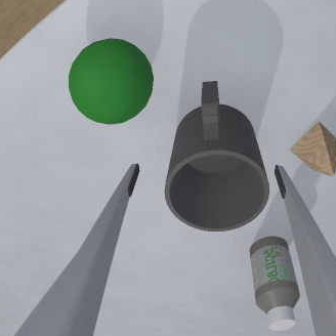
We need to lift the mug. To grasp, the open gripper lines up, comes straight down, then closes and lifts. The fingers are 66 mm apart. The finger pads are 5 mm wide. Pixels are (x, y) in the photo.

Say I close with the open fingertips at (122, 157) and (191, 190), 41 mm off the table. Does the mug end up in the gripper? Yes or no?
No
